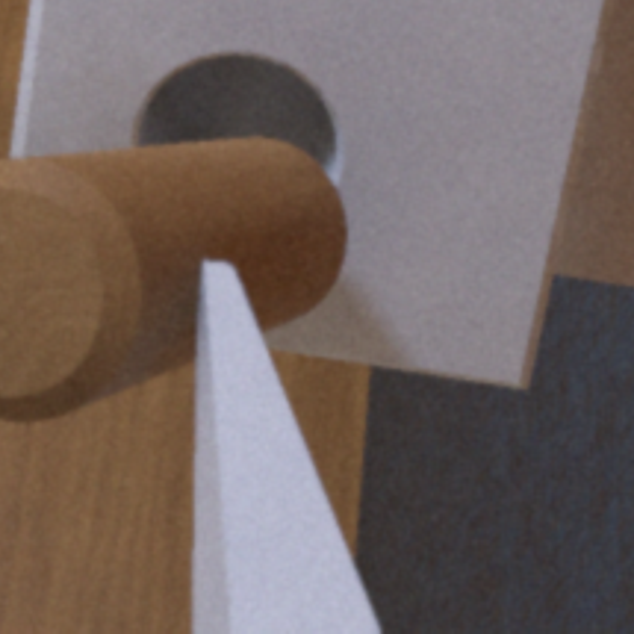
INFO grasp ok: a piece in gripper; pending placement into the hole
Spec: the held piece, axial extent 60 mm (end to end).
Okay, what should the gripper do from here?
Tilt the piece's back end 17° to the right and 23° away from the viewer, pivoting on its leading end. Shift the piece 3.1 mm to the left and 5.4 mm toward the viewer. Then slide it straight in.
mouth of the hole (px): [236, 150]
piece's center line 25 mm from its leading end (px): [178, 250]
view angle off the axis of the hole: 26°
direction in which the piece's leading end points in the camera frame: [0.32, 0.13, 0.94]
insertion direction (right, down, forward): [0.05, -0.28, 0.96]
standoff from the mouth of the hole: 5.9 mm
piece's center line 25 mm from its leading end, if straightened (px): [256, 370]
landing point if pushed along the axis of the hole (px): [264, 202]
